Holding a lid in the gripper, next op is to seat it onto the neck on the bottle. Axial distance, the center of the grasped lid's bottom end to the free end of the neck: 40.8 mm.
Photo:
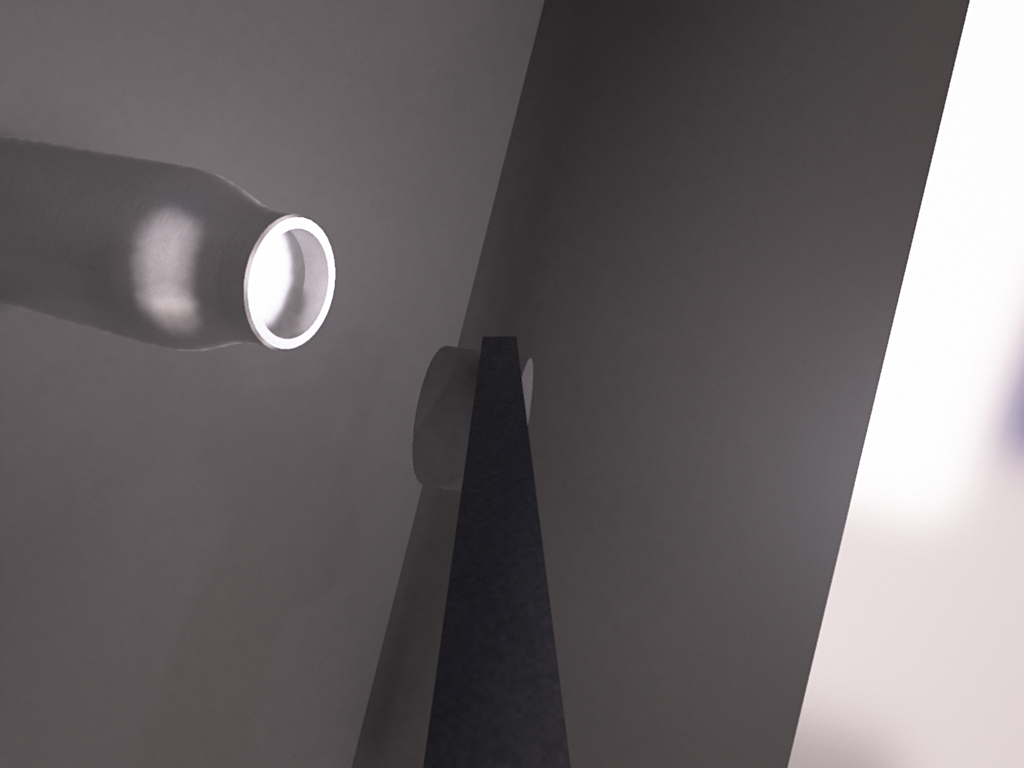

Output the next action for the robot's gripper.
Tilt the lid's back end 5 degrees toward the bottom of the picture and 7 degrees toward the viewer, pivoting on its leading end. Shift the lid 26 mm toward the top of the picture and 22 mm toward the viewer. Then guide it straight on.
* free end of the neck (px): [295, 284]
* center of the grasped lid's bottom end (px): [435, 414]
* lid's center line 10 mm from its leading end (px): [468, 420]
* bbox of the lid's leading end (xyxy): [412, 345, 455, 484]
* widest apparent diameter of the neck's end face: 132 px
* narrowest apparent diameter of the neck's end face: 84 px
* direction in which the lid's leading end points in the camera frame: [-0.98, -0.15, 0.14]
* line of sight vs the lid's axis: 75 degrees
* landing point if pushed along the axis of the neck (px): [317, 382]
